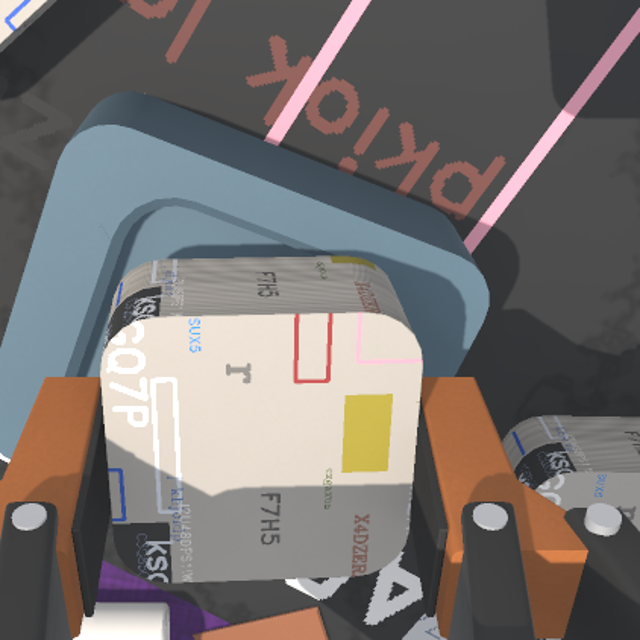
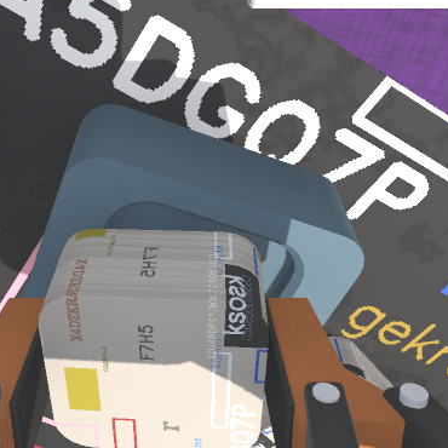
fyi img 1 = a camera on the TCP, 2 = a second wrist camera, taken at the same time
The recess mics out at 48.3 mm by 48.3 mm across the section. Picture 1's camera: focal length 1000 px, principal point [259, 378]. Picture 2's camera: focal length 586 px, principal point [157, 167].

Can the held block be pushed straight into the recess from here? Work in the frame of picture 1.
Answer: Not yet. Swing the held block's tail end 2.7° left, pivoting on its leading end. Turn it 21.6° clockwise, as seen from its tail end. Move the held block 5 mm left and 2 mm closer to the camera. Then slide it straight in.
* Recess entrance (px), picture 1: [225, 365]
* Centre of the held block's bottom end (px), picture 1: [255, 386]
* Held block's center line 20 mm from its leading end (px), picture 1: [261, 445]
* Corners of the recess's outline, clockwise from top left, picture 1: [140, 193], [405, 293], [298, 512], [56, 432]
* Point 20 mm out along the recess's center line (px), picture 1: [222, 418]
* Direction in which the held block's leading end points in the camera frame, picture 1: [-0.05, -0.46, 0.89]
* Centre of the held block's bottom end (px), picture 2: [161, 307]
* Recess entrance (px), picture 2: [182, 298]
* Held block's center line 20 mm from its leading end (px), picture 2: [155, 369]
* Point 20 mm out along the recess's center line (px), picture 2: [182, 358]
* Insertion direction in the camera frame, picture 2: [0.03, -0.51, 0.86]
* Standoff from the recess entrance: 5 mm
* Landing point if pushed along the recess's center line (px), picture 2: [162, 293]
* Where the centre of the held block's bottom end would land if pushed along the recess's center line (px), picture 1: [255, 373]
